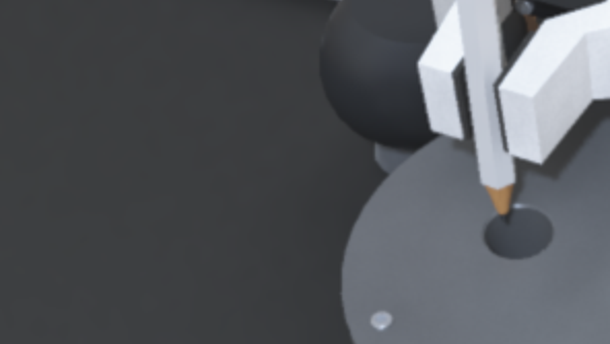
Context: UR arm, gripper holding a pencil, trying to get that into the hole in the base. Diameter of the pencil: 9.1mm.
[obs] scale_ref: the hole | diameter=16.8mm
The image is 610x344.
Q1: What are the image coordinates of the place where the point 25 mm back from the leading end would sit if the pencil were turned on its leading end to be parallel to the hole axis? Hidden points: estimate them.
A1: (492, 148)
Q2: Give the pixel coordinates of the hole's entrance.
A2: (518, 231)
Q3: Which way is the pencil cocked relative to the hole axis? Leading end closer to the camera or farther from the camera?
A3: Closer
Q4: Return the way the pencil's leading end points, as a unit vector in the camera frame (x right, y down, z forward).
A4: [0.05, 0.63, 0.77]
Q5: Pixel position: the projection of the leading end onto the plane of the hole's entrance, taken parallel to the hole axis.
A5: (504, 223)
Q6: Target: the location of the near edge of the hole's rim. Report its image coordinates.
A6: (522, 257)
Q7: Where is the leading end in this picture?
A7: (504, 220)
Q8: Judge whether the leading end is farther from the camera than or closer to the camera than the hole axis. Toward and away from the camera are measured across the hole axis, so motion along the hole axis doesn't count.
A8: Farther
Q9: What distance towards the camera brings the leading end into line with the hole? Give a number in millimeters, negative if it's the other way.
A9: 3.1
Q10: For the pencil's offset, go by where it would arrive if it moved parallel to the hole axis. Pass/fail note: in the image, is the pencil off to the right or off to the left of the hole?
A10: Off to the left
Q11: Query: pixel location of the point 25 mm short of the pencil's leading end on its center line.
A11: (494, 145)
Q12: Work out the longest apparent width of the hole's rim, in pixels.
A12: 69
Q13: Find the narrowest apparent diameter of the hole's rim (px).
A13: 51
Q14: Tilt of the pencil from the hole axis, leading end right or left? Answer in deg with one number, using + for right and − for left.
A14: -1
